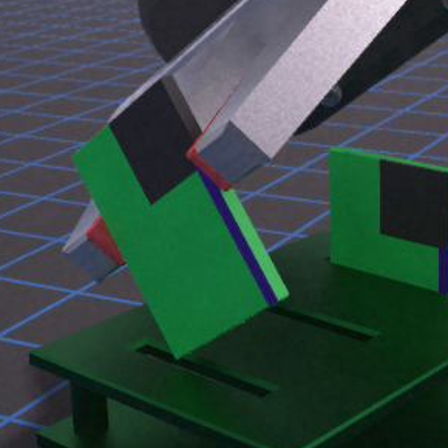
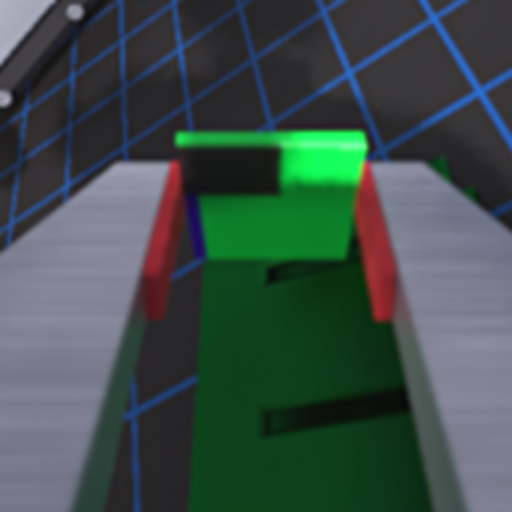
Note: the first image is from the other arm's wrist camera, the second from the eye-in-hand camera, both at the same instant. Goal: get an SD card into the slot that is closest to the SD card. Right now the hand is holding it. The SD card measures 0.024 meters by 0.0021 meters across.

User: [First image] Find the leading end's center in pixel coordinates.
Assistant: (230, 329)

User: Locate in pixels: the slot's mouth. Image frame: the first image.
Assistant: (200, 366)

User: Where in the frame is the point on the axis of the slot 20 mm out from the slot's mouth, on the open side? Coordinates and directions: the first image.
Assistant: (192, 226)

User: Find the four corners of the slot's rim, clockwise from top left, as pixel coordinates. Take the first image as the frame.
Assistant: (131, 346), (146, 340), (274, 387), (259, 395)

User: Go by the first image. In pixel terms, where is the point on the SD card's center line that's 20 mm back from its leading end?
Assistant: (160, 195)

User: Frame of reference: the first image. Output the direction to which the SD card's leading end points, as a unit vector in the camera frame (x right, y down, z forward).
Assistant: [0.48, 0.87, -0.11]

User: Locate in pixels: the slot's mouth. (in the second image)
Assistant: (324, 257)

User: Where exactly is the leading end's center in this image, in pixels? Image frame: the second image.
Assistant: (270, 252)

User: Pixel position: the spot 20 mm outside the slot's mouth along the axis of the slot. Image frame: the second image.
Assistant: (252, 210)

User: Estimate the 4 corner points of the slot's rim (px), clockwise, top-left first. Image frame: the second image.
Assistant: (262, 266), (390, 229), (393, 246), (262, 282)

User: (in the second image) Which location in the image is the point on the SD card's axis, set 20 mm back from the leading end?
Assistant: (270, 187)

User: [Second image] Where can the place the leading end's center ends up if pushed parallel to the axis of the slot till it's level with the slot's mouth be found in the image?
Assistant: (293, 266)

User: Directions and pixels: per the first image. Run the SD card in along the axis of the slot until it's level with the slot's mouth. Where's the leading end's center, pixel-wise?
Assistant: (233, 377)

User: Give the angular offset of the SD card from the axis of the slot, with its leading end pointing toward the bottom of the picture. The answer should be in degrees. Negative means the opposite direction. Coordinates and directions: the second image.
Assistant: 22

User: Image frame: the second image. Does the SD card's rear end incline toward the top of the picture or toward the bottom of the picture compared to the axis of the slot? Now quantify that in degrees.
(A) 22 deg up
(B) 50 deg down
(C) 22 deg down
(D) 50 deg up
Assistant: A

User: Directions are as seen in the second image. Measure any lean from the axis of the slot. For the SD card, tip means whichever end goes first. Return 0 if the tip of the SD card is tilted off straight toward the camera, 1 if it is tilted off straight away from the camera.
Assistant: 1

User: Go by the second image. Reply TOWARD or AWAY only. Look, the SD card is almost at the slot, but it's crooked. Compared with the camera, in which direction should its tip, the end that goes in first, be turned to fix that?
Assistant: TOWARD

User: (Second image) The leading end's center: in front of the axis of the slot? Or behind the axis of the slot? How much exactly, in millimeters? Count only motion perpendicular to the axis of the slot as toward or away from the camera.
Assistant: 4.6 mm behind

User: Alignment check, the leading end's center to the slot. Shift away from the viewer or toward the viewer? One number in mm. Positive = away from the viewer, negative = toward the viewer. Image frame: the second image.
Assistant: -4.6
